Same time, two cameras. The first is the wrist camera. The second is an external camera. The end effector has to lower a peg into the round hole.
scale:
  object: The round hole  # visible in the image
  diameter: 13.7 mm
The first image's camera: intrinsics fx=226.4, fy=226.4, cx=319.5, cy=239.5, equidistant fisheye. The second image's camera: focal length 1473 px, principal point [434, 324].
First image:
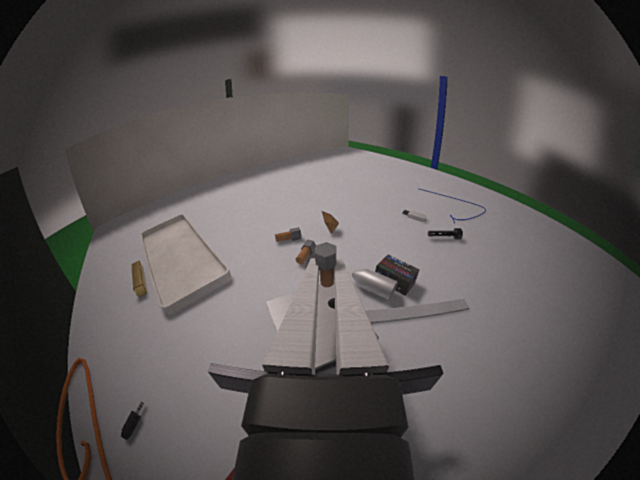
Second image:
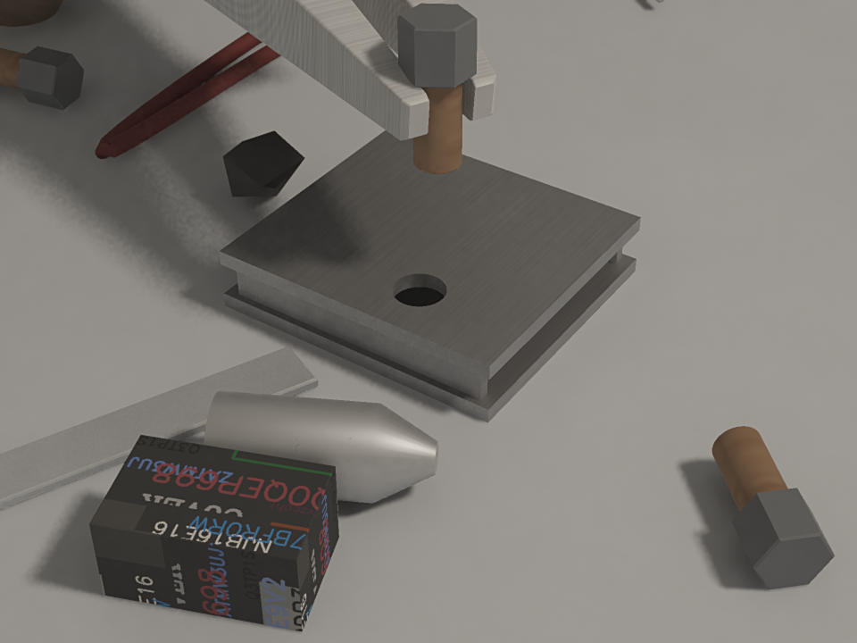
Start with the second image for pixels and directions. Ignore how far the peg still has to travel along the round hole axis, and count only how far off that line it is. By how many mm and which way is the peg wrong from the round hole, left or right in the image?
4.5 mm right
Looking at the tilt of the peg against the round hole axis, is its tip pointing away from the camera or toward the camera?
toward
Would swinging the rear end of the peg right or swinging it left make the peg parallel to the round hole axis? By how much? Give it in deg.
right, 0.2°
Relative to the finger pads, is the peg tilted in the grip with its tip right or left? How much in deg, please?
left, 1.9°
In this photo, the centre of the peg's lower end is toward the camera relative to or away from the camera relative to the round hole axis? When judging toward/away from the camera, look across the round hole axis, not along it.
away
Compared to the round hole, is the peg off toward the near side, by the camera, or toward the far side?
Toward the far side, 7.1 mm.
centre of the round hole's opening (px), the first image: [334, 303]
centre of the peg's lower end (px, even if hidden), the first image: [327, 282]
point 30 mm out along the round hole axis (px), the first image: [335, 280]
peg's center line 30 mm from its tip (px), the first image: [326, 256]
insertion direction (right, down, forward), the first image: [0.02, 0.83, 0.56]
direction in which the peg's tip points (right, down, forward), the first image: [0.05, 0.78, 0.62]
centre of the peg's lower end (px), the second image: [437, 164]
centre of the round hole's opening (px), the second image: [419, 289]
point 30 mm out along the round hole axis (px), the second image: [418, 187]
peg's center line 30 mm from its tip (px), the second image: [437, 45]
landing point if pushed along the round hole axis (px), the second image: [437, 272]
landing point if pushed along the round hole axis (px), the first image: [327, 306]
